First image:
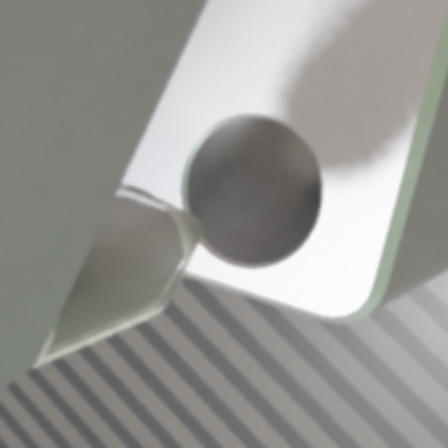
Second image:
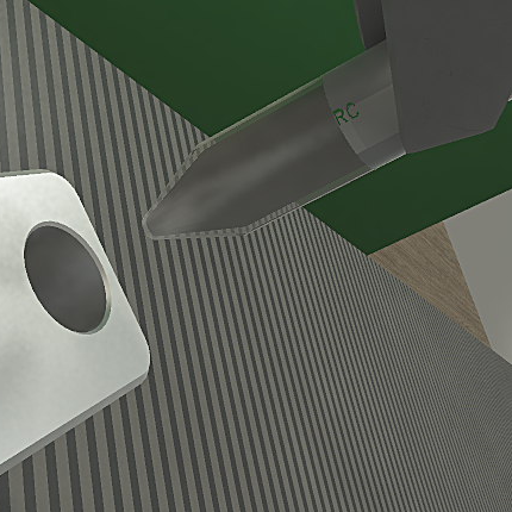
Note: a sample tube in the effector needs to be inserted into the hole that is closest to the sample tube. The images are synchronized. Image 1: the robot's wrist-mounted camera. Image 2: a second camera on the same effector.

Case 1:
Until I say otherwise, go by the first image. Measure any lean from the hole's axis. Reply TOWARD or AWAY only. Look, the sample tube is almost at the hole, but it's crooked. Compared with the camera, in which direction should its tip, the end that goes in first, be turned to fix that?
TOWARD

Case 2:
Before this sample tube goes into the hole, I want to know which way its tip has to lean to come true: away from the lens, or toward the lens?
Toward the lens

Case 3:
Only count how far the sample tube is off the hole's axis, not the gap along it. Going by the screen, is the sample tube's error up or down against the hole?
The error is down on the screen.

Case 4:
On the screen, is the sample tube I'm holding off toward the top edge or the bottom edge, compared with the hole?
bottom
